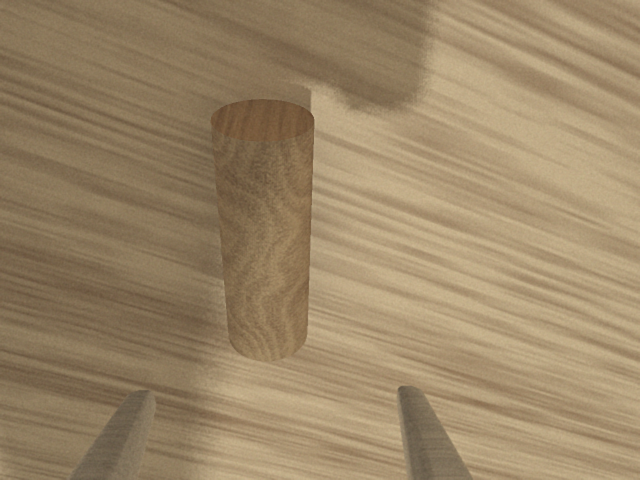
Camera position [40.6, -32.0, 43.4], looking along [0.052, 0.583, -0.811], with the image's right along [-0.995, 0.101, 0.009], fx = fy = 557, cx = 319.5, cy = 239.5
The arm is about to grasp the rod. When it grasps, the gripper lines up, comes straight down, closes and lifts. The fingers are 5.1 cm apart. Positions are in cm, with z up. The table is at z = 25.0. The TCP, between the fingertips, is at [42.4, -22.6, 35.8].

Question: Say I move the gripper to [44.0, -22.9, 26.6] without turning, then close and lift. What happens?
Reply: It's held firmly, and lifts cleanly.

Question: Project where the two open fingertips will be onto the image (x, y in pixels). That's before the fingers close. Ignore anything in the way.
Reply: [169, 177] and [318, 175]

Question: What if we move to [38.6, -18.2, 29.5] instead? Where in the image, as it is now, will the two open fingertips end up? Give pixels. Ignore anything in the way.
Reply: [340, 322] and [487, 320]

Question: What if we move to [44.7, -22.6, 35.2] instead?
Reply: [60, 384] and [290, 380]

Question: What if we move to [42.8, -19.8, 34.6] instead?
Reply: [183, 430] and [380, 427]

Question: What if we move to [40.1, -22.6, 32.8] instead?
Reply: [273, 294] and [475, 291]
